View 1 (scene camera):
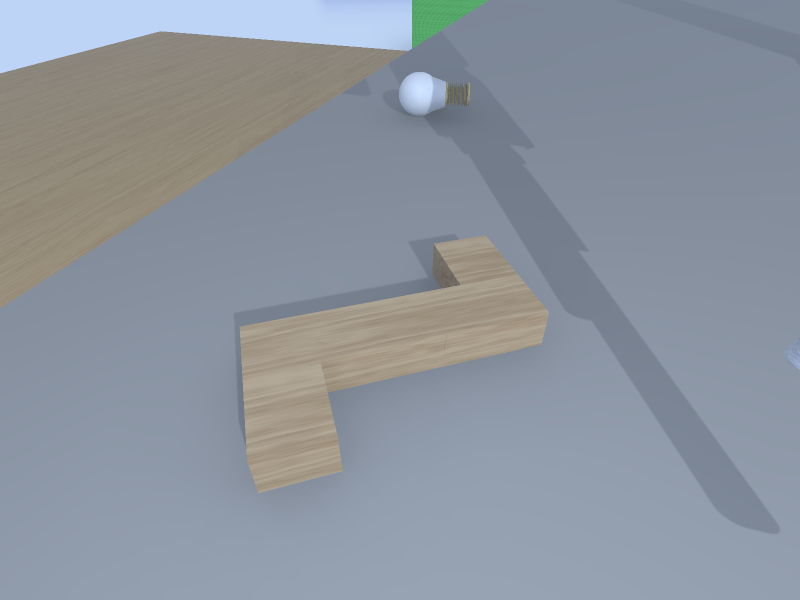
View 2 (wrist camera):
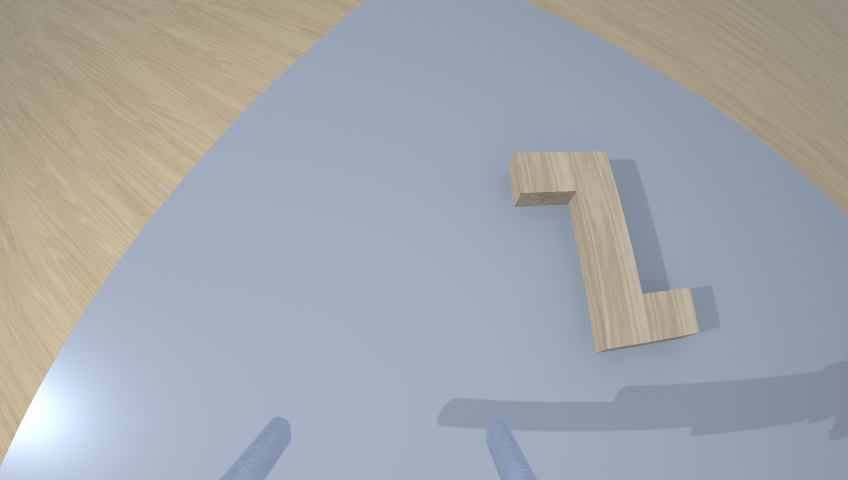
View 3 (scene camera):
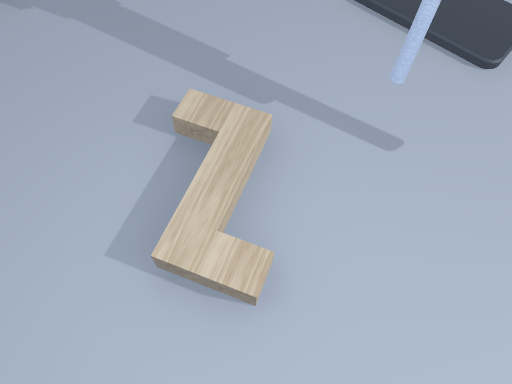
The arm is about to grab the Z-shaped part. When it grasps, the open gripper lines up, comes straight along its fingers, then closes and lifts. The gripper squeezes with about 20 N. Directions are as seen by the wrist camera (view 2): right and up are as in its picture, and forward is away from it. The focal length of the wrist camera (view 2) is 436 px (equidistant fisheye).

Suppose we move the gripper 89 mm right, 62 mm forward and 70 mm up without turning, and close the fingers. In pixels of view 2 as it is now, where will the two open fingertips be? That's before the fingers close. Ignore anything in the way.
(516, 234) and (644, 234)

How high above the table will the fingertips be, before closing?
9 mm

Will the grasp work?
Yes.

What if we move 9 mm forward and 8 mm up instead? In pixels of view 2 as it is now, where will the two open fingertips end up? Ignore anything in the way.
(296, 402) and (483, 404)

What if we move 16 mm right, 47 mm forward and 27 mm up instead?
(353, 332) and (508, 330)

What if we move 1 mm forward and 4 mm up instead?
(290, 421) and (486, 424)

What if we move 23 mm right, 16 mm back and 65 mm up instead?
(340, 246) and (575, 246)
